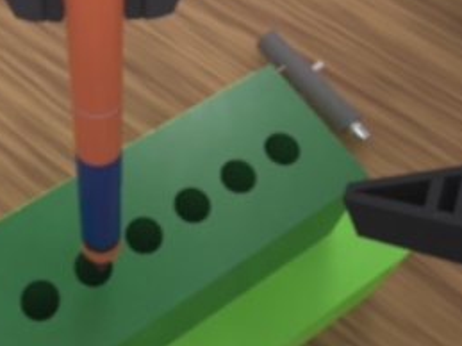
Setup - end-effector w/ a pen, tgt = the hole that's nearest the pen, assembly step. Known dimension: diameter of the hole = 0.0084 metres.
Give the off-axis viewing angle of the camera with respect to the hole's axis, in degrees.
18
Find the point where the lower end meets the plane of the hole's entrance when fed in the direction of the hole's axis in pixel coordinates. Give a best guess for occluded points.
(101, 270)
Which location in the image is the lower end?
(101, 270)
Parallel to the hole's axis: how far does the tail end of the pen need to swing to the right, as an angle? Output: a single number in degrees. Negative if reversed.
1
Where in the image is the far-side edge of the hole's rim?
(93, 247)
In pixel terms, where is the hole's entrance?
(93, 267)
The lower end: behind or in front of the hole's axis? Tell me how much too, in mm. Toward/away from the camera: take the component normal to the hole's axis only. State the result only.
0.7 mm in front
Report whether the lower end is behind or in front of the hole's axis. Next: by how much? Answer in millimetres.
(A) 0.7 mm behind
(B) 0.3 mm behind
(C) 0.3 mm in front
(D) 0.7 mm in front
D
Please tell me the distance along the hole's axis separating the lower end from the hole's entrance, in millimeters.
0.2
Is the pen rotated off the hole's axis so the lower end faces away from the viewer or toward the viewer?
Toward
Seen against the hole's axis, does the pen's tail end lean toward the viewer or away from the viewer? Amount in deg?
5° away
